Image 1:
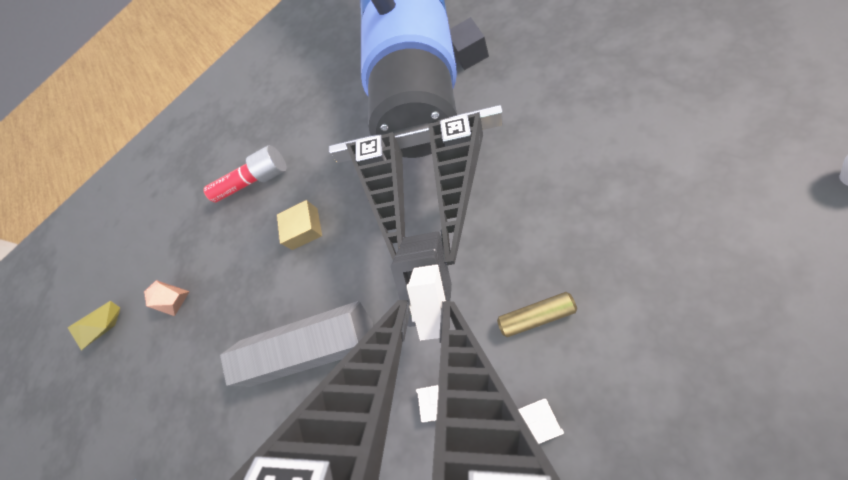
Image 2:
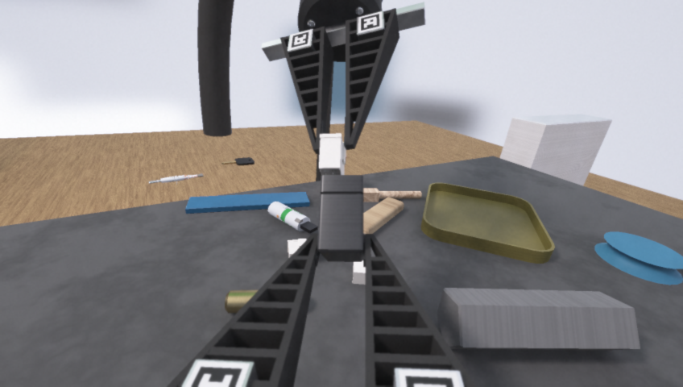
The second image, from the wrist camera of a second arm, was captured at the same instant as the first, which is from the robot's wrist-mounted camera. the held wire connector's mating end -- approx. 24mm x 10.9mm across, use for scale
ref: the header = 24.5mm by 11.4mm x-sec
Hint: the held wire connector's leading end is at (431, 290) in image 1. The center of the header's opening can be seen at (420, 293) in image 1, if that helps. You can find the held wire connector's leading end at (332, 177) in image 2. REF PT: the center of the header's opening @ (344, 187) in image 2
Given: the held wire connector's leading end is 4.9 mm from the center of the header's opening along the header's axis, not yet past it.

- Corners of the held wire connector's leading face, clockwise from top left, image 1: (414, 268), (437, 264), (447, 311), (424, 314)
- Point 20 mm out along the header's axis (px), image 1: (415, 315)
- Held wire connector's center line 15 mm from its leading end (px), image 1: (428, 306)
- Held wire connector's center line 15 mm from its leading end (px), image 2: (333, 152)
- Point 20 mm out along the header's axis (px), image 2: (344, 155)
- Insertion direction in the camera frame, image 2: [-0.02, 0.94, -0.34]
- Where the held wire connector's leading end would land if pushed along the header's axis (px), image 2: (331, 185)
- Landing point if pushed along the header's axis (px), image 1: (432, 285)

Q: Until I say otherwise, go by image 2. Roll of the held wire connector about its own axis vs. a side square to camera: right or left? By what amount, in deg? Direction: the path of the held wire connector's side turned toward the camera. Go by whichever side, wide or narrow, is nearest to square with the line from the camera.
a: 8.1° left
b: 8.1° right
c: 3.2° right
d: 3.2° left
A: a

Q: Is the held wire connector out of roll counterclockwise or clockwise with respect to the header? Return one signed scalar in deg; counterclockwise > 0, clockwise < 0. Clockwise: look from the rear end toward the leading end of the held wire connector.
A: -1.1

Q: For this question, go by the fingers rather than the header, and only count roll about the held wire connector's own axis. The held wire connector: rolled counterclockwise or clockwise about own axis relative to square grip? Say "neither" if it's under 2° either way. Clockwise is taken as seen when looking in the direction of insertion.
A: Counterclockwise

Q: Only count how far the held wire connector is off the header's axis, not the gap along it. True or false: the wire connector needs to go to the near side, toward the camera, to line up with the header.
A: False

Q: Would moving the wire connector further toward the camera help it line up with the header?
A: No
